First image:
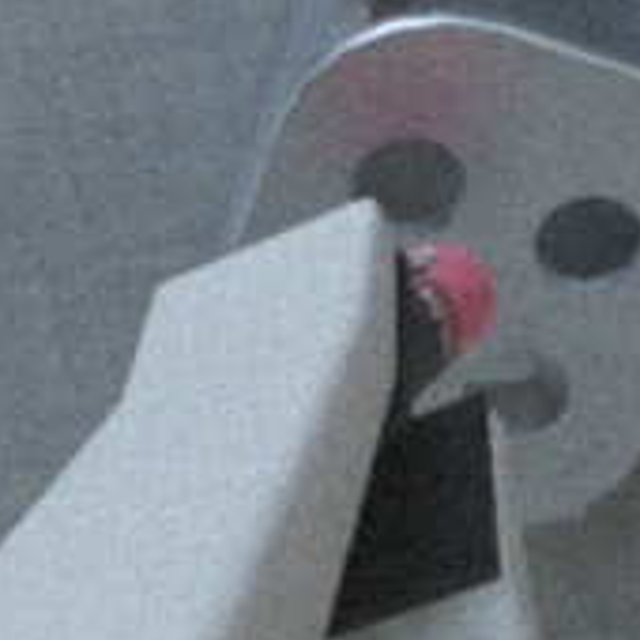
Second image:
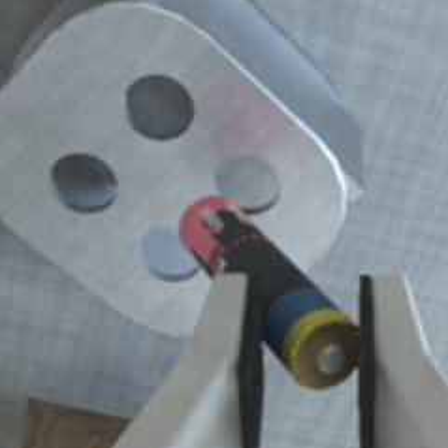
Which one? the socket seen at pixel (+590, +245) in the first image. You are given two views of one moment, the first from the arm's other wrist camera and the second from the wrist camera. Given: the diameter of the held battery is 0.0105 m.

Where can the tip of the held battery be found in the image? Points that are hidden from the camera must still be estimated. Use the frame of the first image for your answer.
(439, 296)
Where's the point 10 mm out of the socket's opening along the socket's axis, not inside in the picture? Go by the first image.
(599, 300)
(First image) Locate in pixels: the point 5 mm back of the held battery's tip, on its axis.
(426, 307)
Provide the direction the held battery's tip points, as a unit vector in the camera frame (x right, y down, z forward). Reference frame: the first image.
[0.27, -0.26, 0.93]
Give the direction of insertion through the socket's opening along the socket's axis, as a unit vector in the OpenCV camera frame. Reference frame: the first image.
[0.00, -0.60, 0.80]
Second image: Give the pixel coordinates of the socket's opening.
(171, 254)
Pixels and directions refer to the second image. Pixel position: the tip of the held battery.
(209, 226)
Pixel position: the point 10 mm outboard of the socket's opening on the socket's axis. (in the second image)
(164, 286)
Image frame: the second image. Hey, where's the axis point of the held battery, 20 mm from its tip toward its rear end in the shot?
(257, 278)
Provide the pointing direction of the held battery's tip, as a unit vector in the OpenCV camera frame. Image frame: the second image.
[-0.43, -0.47, 0.77]
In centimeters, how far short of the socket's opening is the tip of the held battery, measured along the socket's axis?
1.24 cm
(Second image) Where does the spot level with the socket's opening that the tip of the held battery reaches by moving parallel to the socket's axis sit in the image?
(216, 188)
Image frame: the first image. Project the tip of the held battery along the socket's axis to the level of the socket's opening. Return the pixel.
(436, 227)
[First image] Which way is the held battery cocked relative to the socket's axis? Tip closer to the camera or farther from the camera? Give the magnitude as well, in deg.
23° farther
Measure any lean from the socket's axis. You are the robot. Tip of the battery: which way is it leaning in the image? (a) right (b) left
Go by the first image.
a
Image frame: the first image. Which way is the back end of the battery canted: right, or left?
It's canted left.
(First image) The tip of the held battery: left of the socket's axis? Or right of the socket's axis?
left
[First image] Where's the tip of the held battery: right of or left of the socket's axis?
left
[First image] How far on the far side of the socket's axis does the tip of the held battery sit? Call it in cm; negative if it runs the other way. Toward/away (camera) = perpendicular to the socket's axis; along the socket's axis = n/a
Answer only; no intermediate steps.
-0.41
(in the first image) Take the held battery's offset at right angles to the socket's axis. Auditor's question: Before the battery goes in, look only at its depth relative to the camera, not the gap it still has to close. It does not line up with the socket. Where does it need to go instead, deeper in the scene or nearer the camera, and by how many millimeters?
Deeper in the scene, 4.1 mm
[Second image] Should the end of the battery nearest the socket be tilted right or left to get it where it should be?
right
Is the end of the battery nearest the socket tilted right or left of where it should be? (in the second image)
left
